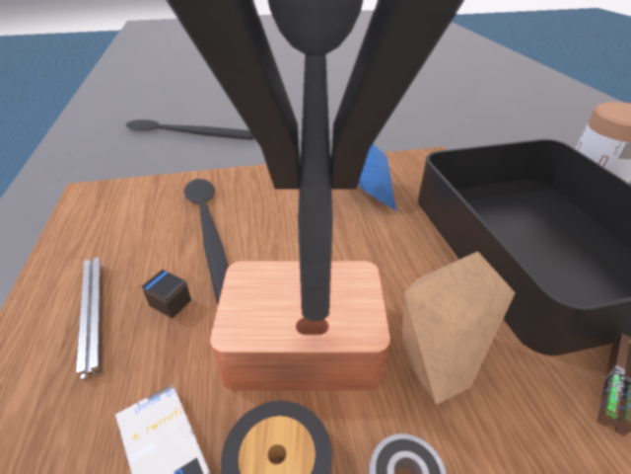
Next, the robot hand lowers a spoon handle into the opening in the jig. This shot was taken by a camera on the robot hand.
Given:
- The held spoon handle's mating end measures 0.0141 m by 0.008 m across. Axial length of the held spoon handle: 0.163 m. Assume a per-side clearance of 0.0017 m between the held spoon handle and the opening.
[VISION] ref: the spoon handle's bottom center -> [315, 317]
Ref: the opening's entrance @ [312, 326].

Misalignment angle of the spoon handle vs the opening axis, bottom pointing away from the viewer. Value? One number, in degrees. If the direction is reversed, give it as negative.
0
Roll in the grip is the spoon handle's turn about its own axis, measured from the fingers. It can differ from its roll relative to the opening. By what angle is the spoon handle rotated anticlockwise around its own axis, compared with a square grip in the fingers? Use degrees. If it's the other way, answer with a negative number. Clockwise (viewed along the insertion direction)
0
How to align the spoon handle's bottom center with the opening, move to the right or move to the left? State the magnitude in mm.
Left, 1.6 mm
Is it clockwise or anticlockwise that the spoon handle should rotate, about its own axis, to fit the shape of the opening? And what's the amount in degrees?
0 deg
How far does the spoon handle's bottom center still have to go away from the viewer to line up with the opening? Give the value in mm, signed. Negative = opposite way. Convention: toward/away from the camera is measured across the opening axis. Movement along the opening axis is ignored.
2.7
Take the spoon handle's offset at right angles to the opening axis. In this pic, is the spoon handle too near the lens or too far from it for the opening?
Too near
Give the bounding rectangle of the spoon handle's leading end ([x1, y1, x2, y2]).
[307, 313, 323, 321]
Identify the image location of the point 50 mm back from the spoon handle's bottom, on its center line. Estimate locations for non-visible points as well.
[315, 241]
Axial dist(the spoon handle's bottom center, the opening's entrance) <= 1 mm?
No
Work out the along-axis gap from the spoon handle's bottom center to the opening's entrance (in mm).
10.5 mm
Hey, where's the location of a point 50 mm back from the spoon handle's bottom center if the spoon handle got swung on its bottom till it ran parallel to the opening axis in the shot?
[315, 241]
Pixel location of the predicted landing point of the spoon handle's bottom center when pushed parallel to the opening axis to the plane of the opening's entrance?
[315, 330]
